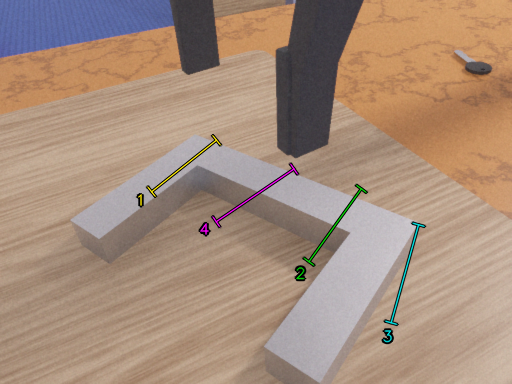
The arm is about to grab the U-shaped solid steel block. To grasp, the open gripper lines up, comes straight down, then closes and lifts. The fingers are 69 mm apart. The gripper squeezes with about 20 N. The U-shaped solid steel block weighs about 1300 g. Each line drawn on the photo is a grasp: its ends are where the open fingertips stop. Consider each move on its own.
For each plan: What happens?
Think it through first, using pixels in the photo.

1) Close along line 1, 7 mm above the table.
Open fingertips: (151, 191) and (216, 140)
Way in: a finger hits the U-shaped solid steel block at (148, 184).
Answer: A finger hits the U-shaped solid steel block on the way in.

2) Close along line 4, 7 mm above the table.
Open fingertips: (216, 221) and (293, 169)
Way in: clear.
The fingers overlap it by 14 mm from their tips.
Width at the pads: 28 mm
Once gripped, the pads press on it about 10° from head-on.
Weight: about 1300 g
Center of mass: (254, 220), 30 mm horizontally from the middle of where it's gripped
That's more twist than the pads can resist.
Answer: It swings in the fingers, since they grip too far from its center of mass.
